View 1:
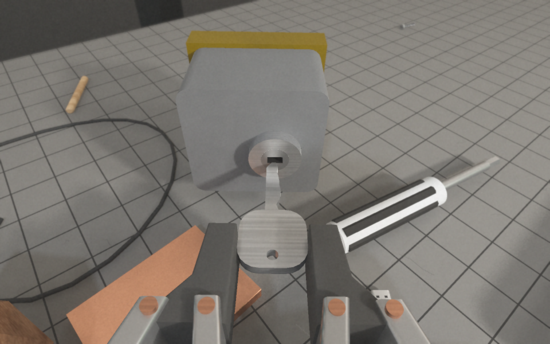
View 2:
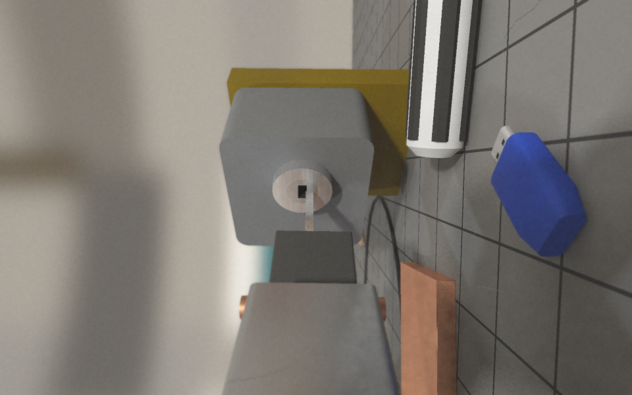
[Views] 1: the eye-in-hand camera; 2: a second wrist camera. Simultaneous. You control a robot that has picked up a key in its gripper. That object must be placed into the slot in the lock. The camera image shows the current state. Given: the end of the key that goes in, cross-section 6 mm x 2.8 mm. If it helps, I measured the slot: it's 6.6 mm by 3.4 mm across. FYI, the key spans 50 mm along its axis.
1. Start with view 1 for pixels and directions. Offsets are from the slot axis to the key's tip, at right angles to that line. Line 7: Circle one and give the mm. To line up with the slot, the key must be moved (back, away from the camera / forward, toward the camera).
Forward, toward the camera, 2.7 mm

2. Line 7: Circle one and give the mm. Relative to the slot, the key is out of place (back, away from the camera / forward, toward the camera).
Back, away from the camera, 2.7 mm

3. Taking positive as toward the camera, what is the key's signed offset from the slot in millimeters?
-2.7 mm
